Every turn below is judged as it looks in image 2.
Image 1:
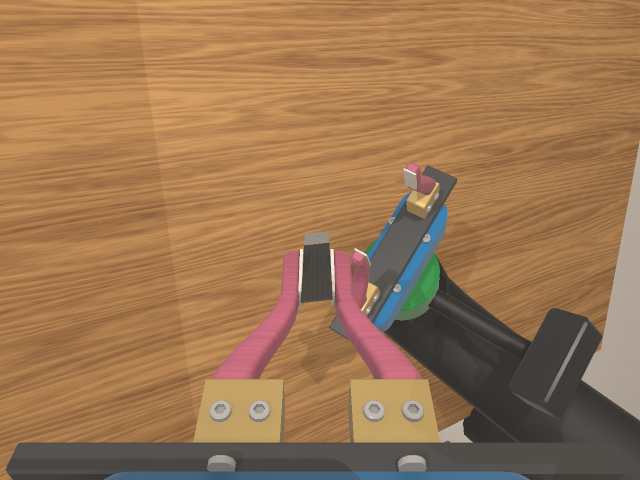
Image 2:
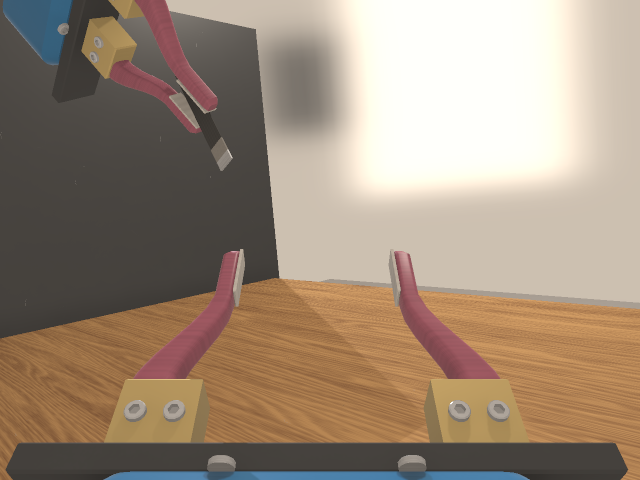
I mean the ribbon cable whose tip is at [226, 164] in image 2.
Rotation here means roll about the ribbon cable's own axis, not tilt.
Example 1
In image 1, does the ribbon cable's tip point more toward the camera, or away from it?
Away
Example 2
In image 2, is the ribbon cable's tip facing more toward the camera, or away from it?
Toward
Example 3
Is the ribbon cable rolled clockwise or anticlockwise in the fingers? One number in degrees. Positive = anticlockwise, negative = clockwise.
-7
